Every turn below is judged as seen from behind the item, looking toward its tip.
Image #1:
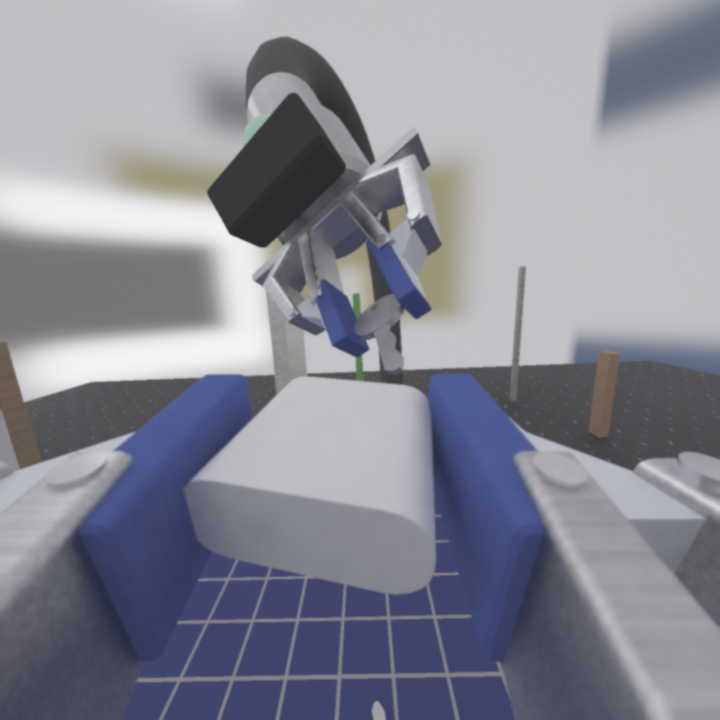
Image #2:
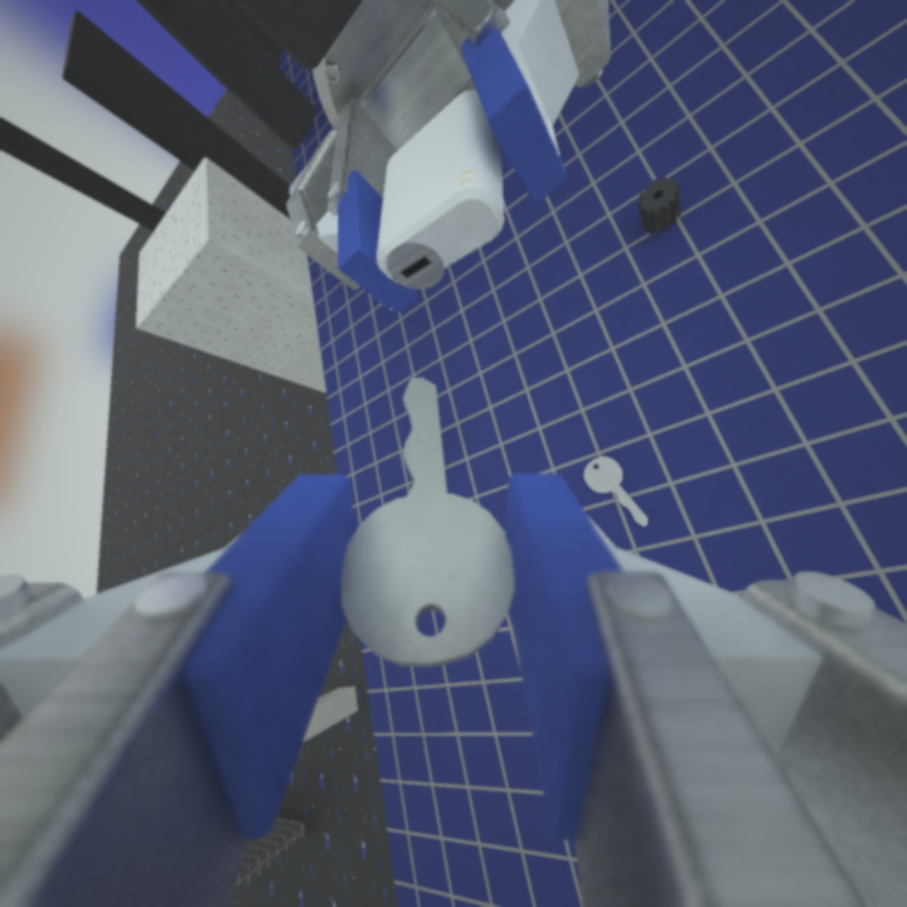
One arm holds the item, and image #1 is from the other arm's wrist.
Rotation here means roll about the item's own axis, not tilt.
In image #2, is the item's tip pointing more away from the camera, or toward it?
away
